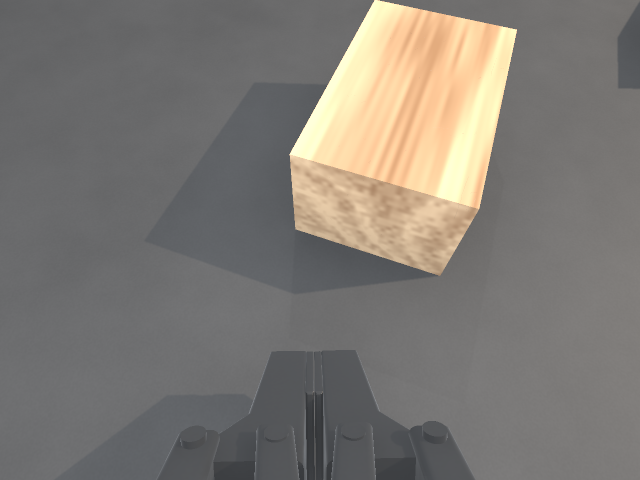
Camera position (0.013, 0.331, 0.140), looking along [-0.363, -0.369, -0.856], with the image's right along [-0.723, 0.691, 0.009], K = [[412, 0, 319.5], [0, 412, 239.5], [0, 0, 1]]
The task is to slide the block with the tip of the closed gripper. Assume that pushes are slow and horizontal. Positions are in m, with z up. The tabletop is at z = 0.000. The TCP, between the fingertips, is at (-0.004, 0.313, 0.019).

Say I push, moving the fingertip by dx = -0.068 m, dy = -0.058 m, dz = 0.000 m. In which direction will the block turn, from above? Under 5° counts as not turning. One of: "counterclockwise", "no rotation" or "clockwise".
clockwise

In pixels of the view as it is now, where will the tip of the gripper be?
(338, 153)

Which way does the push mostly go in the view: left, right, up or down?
up

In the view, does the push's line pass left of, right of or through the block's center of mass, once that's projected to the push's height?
Left of it
